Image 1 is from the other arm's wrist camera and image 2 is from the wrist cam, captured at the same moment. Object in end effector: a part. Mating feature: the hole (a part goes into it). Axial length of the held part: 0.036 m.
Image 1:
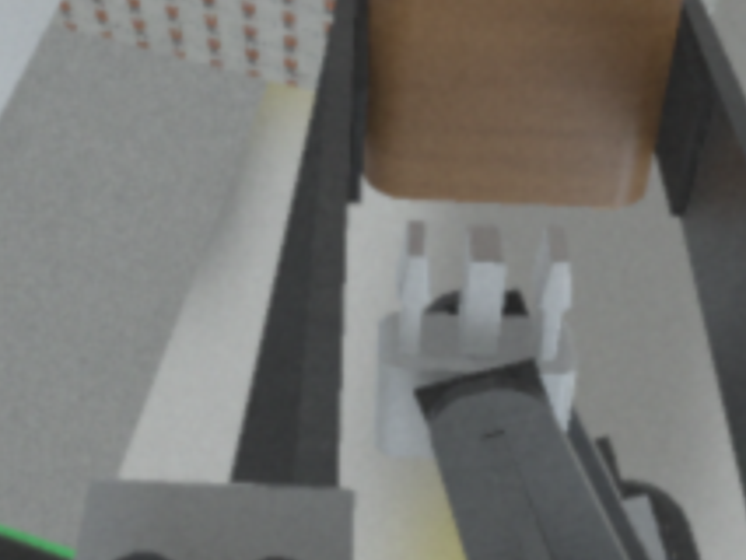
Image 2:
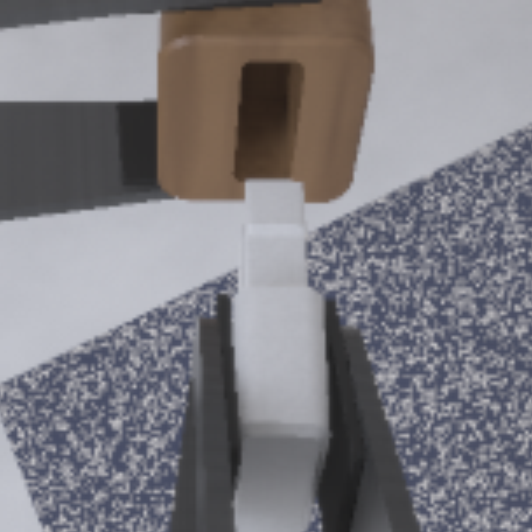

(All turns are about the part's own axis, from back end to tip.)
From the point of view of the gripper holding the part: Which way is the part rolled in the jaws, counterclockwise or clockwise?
counterclockwise
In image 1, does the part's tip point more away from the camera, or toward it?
toward
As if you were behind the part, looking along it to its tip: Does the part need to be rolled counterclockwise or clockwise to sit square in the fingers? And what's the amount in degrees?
3° clockwise
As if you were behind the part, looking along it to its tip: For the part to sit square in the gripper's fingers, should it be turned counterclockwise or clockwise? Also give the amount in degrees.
3° clockwise
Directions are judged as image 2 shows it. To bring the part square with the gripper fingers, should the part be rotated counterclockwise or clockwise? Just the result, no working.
clockwise
